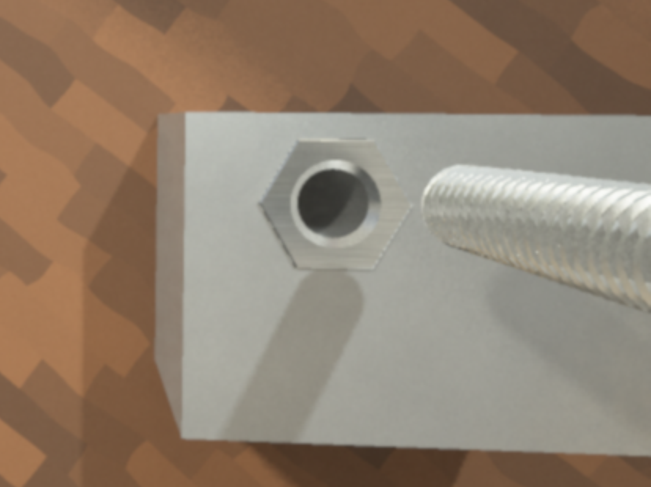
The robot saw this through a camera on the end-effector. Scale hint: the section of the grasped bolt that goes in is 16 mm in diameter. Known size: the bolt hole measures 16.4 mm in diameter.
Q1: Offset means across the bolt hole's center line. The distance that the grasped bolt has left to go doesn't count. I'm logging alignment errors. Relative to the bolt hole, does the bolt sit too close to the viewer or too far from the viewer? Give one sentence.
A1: It sits too far from the viewer.

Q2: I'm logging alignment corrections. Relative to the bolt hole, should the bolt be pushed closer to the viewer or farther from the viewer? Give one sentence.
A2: It should be pushed closer to the viewer.

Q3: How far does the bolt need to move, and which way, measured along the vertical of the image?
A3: 6.3 mm toward the bottom
